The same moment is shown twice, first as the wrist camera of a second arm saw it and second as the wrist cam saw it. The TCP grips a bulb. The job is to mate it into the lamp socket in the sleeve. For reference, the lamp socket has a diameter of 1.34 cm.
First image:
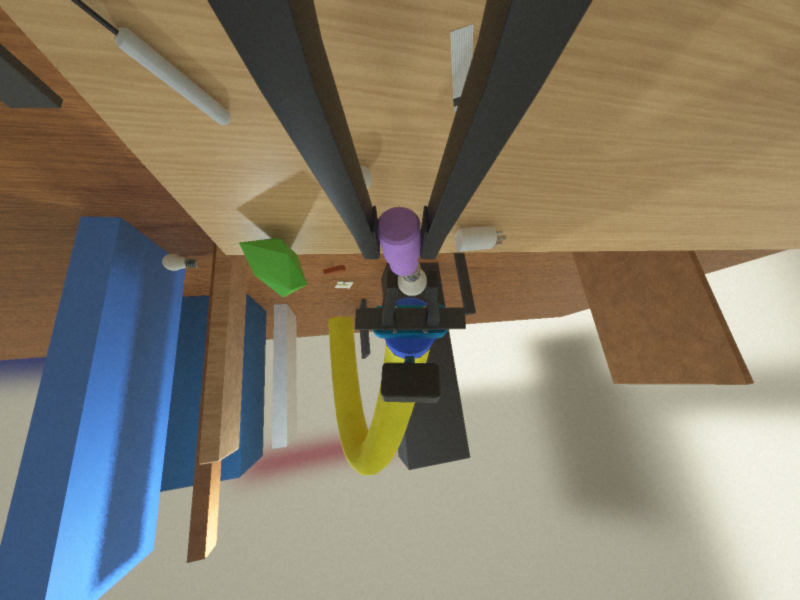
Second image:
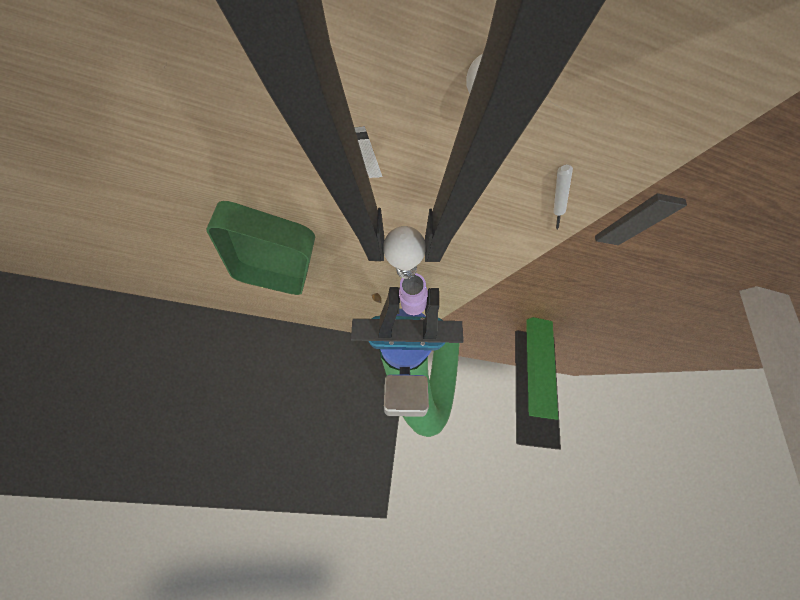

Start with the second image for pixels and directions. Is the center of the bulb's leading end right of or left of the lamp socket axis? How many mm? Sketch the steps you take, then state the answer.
Leading end at (406, 269), lamp socket at (412, 284)
Gap along the axis ≈ 14.0 mm
Pushed straight in, it lands at (407, 279)
Its miss has a component of 4.8 px left
Scale that way ≈ 1.62 px/mm
Offset = 4.8 / 1.62 = 3.0 mm
So: 3.0 mm left
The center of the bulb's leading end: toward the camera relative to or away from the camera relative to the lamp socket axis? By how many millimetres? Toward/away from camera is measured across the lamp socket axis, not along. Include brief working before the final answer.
The second image: leading end at (406, 269), lamp socket at (412, 284)
The first image: leading end at (410, 266), lamp socket at (403, 262)
Let g be the gap along the axis, d the offset away from the second image's camera, and s the offset to the right in the second image
s ≈ -3.0 mm
In the second image it looks 8.8 mm out along the axis: 0.37 g + 0.93 d + 0.02 s = 8.8
In the first image it looks 3.0 mm out along the axis: 0.43 g - 0.88 d - 0.19 s = 3.0
Solving: g = 13.9 mm, d = 4.0 mm
So: 4.0 mm away
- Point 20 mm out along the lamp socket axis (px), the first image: (405, 276)
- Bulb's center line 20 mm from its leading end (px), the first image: (411, 278)
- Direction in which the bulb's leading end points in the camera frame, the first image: [-0.08, -0.29, -0.95]
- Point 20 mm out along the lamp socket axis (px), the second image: (412, 271)
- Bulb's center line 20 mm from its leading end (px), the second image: (404, 252)
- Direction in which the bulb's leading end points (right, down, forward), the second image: [0.06, 0.31, 0.95]
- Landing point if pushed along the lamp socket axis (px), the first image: (409, 256)
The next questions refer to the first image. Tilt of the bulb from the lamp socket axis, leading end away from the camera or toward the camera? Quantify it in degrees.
0 degrees
